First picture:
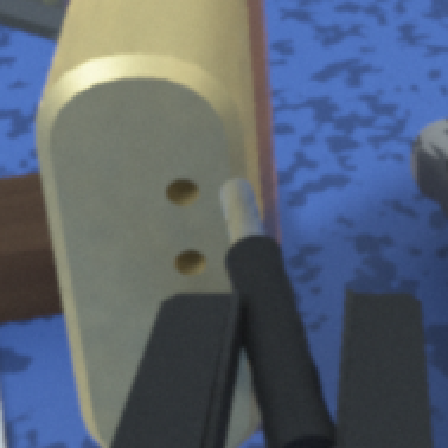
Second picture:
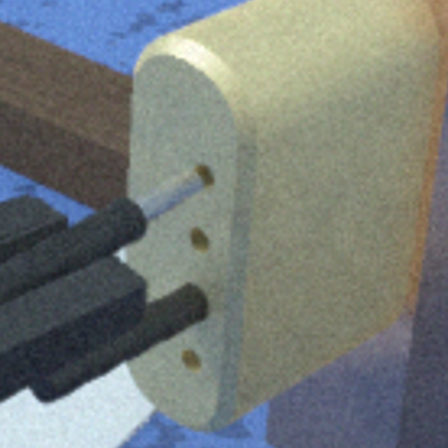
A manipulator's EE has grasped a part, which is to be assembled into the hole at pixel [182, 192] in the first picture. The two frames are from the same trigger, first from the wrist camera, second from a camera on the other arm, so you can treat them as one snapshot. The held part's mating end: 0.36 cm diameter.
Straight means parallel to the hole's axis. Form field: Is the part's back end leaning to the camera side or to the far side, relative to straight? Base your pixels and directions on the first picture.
The back end leans 5° to the camera side.

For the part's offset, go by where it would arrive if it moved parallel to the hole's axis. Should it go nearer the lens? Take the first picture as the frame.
No

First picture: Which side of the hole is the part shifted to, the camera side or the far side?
The camera side, 7 mm.

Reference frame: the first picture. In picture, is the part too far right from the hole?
Yes

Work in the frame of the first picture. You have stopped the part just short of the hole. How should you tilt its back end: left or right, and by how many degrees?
Left, 8°
